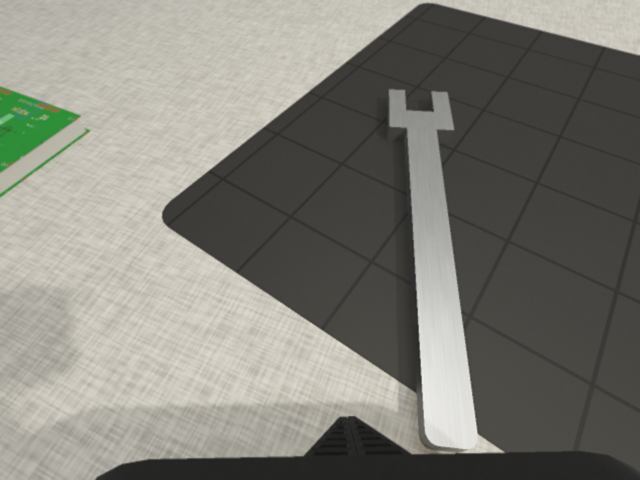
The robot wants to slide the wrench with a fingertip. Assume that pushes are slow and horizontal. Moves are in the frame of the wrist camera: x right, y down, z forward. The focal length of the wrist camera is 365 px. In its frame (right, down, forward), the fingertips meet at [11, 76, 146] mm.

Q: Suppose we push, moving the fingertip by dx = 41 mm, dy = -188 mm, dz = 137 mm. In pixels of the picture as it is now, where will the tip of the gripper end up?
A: [386, 95]

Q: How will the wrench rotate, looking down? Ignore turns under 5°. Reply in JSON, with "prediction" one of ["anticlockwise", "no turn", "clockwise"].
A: {"prediction": "no turn"}
